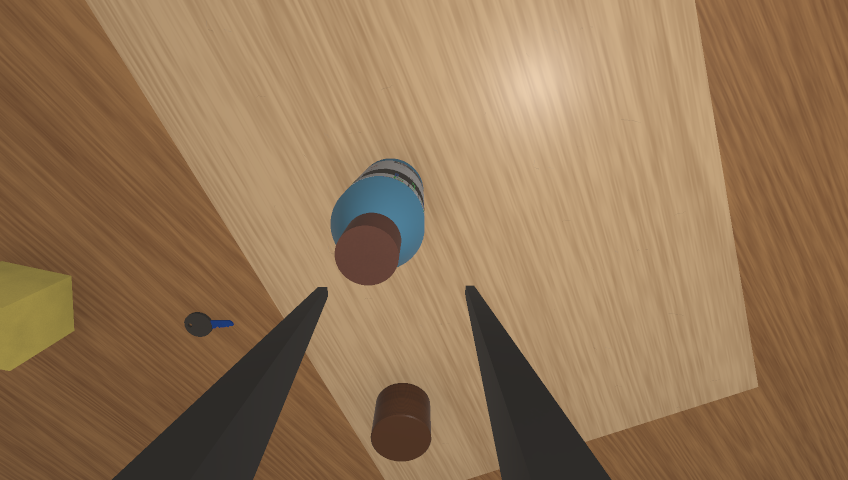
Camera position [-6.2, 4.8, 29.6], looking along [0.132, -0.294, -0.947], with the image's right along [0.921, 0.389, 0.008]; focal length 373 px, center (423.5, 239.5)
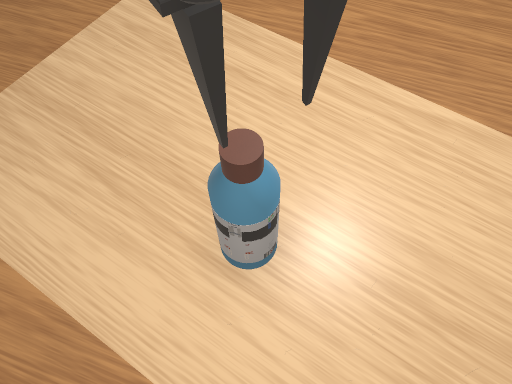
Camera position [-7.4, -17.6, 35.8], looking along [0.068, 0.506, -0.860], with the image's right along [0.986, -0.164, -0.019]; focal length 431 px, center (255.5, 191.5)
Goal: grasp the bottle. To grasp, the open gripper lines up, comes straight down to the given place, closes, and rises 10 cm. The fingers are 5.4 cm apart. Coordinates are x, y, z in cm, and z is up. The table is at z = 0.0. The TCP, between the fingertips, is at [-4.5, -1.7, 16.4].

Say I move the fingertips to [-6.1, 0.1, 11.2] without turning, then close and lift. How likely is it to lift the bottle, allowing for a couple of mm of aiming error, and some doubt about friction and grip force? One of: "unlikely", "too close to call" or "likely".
unlikely

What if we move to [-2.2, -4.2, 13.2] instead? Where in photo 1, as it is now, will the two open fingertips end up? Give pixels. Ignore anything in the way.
[371, 320] and [479, 319]

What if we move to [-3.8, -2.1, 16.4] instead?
[342, 306] and [477, 305]

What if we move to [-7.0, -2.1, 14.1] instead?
[284, 255] and [405, 254]

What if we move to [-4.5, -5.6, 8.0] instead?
[339, 282] and [424, 282]

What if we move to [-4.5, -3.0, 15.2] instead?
[325, 302] and [449, 301]

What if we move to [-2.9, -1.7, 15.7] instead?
[368, 297] and [498, 296]

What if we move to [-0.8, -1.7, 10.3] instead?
[417, 265] and [513, 264]

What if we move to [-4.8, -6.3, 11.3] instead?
[319, 317] and [415, 316]
